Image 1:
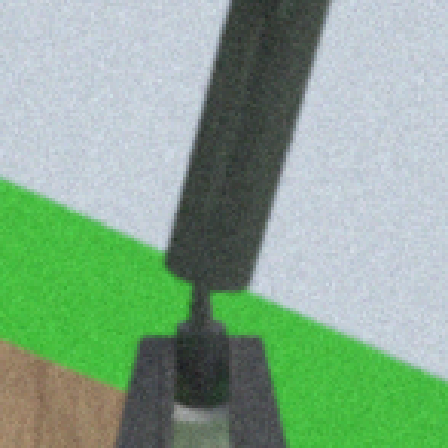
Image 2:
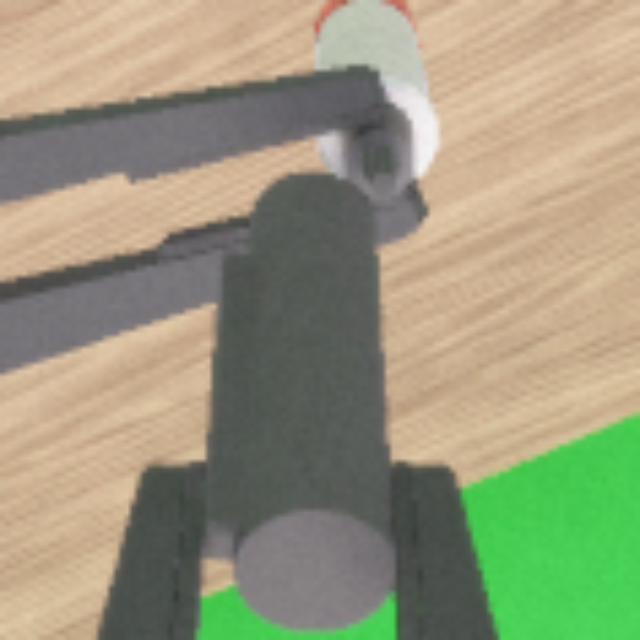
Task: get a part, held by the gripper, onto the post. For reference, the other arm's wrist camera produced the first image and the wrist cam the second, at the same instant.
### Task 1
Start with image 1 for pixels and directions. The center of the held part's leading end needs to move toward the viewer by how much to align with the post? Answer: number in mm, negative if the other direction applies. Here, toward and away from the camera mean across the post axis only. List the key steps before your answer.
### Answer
Image 1: leading end at (206, 273), post at (201, 275)
Image 2: leading end at (312, 223), post at (382, 184)
Let g be the gap along the axis, d the offset away from image 1's camera, and s the offset to the right in image 1
s ≈ 0.7 mm
In image 1 it looks 0.3 mm out along the axis: 0.96 g + 0.28 d = 0.3
In image 2 it looks -6.6 mm across the axis (right is positive): 0.98 d + 0.22 s = -6.6
Solving: g = 2.3 mm, d = -6.9 mm
Final answer: -6.9

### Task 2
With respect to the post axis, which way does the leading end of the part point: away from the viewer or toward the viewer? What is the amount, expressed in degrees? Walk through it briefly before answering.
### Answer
If it were straight, the part would be seen about 74° from end-on
It's seen about 69° from end-on
Its back end leans 74 - 69 = 5° toward the viewer, so its leading end points away from the viewer
Final answer: 5° away

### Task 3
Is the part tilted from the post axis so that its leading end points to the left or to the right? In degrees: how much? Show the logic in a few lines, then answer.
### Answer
Leading end at (206, 273)
30 mm back along its center line: (270, 37)
If it were straight, that would be at (206, 27)
The difference has a component of 62.9 px to the right
At about 8.63 px/mm, that's 62.9 / 8.63 = 7.3 mm
Its back end leans asin(7.3 / 30) = 14° that way, so its leading end points to the left
Final answer: 14° left
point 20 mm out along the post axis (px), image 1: (201, 122)
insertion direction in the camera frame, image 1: [0.00, 0.98, 0.22]
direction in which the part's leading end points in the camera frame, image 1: [-0.24, 0.92, 0.29]
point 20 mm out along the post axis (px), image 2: (390, 254)
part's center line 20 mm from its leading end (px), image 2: (313, 356)
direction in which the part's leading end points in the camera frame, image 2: [-0.02, -0.53, 0.85]
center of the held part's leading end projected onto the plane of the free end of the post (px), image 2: (312, 216)
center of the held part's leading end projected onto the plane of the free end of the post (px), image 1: (206, 291)

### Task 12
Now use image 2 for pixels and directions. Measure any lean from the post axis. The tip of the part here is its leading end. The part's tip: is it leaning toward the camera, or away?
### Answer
toward

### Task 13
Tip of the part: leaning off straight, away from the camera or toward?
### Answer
Toward
